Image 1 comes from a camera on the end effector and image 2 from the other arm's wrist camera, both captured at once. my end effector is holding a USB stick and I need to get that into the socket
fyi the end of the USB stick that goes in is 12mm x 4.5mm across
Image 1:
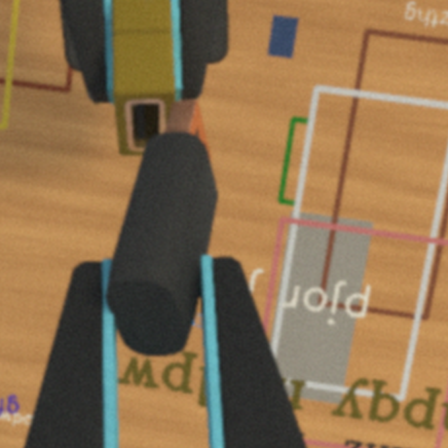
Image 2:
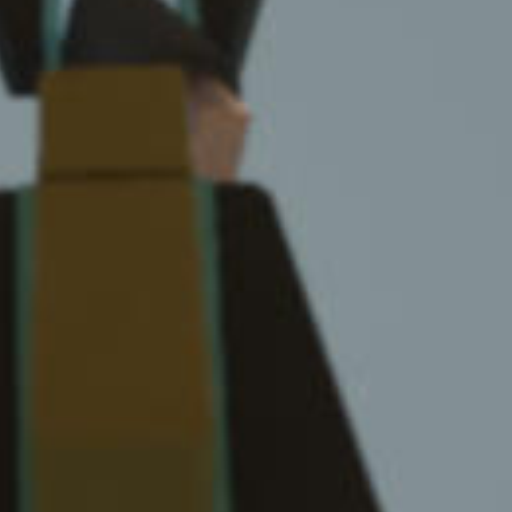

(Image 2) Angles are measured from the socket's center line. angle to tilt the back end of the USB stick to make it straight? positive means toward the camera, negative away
+17°
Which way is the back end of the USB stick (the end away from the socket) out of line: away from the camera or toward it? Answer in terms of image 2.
Away from the camera
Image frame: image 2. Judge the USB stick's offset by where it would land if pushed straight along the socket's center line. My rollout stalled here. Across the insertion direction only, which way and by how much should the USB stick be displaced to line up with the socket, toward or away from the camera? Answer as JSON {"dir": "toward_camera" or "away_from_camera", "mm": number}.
{"dir": "toward_camera", "mm": 7}
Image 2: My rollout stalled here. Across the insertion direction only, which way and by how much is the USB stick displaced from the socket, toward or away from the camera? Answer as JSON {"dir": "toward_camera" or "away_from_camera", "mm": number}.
{"dir": "away_from_camera", "mm": 7}
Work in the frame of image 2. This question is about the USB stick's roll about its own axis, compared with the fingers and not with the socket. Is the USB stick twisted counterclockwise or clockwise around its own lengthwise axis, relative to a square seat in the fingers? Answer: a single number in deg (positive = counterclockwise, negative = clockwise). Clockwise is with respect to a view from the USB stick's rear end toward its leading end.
13
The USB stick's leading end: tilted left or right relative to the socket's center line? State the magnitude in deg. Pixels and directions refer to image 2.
12 deg right
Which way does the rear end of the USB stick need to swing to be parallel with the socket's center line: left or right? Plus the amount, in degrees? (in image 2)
12 deg right
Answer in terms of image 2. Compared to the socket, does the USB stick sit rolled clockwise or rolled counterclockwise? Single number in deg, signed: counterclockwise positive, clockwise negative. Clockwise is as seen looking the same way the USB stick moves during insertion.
15
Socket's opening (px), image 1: (145, 126)
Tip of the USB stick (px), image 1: (192, 130)
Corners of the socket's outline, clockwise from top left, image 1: (130, 103), (159, 102), (160, 146), (133, 147)
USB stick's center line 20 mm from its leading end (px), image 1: (174, 203)
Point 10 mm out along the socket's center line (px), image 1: (147, 171)
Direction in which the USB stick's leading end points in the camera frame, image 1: [0.15, -0.74, 0.65]
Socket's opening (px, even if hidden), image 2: (114, 165)
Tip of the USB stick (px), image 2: (211, 180)
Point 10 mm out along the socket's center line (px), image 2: (112, 92)
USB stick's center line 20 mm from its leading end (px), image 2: (158, 113)
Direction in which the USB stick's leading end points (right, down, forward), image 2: [0.20, 0.40, -0.90]
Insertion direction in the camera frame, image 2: [0.02, 0.67, -0.74]
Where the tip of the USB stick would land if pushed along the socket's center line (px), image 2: (216, 227)
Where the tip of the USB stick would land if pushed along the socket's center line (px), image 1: (190, 101)
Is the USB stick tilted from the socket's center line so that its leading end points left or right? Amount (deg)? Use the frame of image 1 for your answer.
11 deg right
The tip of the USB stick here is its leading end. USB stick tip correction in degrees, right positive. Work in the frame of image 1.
-11
